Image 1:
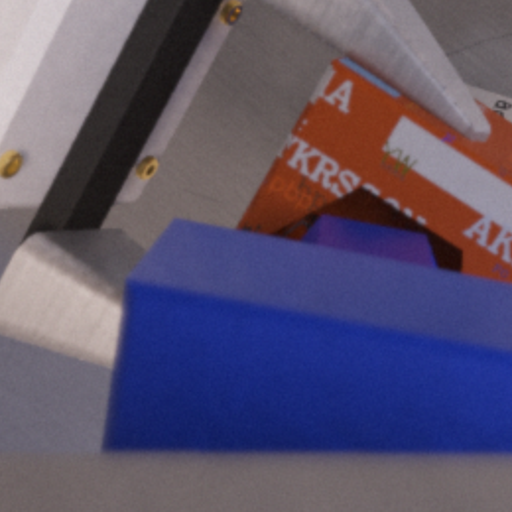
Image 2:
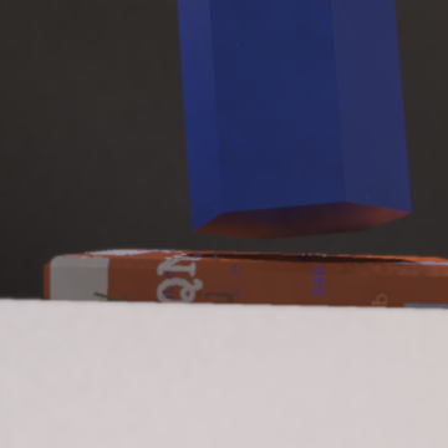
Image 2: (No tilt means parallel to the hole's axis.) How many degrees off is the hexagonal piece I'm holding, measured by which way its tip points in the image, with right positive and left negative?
5°
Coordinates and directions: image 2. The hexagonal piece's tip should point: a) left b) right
a
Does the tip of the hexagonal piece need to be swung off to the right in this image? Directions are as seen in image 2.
No.
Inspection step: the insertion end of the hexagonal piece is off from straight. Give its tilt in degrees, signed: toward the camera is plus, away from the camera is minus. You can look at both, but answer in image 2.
8°
